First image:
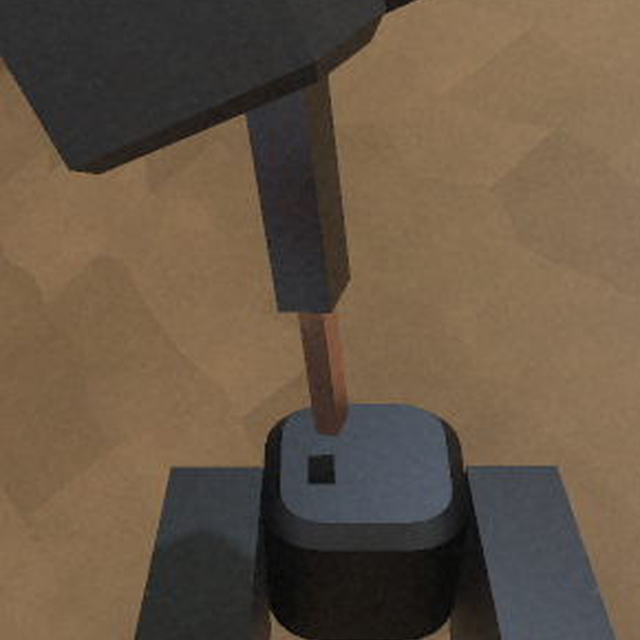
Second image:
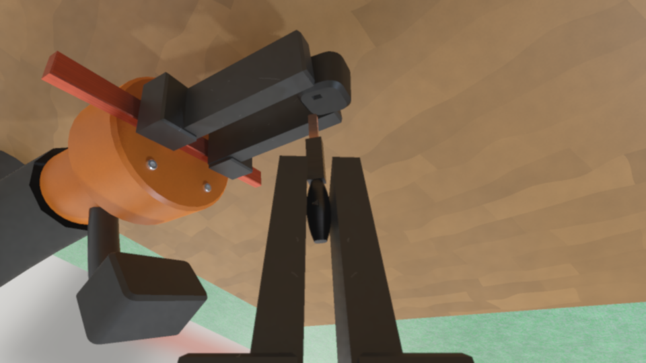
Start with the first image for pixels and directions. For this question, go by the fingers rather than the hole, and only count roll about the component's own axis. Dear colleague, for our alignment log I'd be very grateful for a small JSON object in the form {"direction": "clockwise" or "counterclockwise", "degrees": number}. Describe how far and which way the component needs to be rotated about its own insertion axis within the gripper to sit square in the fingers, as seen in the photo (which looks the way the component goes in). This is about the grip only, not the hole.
{"direction": "clockwise", "degrees": 13}
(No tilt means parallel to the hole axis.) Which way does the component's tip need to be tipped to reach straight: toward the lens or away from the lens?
Away from the lens, by 8°.
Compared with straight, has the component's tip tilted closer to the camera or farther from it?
Closer to the camera.
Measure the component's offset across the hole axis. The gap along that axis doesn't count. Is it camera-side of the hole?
Yes.
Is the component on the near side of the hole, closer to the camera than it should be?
Yes
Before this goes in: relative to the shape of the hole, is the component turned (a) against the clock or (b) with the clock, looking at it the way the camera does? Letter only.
b
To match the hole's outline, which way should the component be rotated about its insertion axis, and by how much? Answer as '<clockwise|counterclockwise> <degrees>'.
counterclockwise 15
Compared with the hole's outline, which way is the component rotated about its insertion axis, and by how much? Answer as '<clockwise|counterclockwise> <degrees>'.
clockwise 15
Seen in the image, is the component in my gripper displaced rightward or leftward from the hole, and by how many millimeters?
Rightward, 1.1 mm
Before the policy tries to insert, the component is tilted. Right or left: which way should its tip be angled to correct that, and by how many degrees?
Left, 7 degrees
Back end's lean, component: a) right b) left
b
